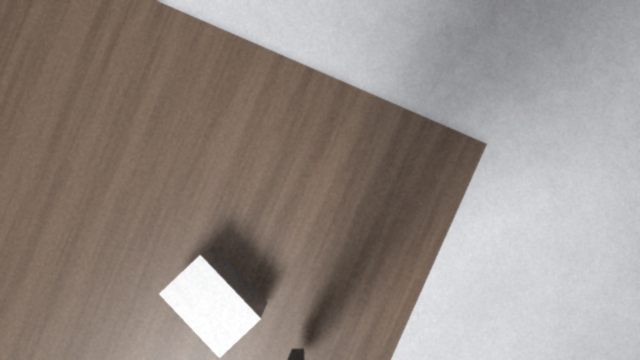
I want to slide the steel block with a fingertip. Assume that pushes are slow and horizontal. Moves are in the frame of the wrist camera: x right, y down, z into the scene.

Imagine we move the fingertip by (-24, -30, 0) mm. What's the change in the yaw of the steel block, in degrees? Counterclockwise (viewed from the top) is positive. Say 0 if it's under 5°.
38

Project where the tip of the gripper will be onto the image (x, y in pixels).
(240, 285)

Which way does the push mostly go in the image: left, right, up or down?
up
